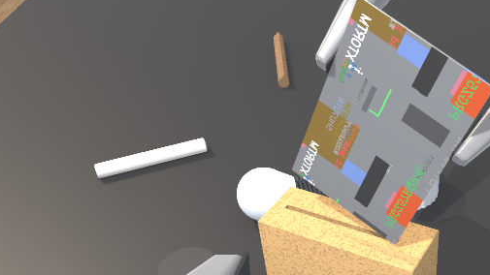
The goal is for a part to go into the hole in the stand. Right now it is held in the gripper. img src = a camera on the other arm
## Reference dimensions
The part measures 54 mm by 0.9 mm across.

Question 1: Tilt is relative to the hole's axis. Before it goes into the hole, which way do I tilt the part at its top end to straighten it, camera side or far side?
Far side

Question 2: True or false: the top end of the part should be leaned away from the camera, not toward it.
True

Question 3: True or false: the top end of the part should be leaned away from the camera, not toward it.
True

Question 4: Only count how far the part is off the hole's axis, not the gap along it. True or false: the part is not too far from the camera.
True

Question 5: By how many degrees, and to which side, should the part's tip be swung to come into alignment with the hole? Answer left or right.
20 degrees, right

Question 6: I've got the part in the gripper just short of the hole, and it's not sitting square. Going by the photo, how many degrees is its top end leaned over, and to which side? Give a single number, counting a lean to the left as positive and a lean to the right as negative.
-20°

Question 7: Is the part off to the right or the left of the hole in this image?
The right

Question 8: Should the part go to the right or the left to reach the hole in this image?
The left

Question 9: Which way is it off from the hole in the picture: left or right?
Right

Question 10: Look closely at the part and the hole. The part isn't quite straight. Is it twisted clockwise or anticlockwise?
clockwise

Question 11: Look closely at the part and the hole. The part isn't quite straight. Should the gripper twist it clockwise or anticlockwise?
anticlockwise

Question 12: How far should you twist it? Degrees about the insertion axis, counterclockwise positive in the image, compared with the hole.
+4
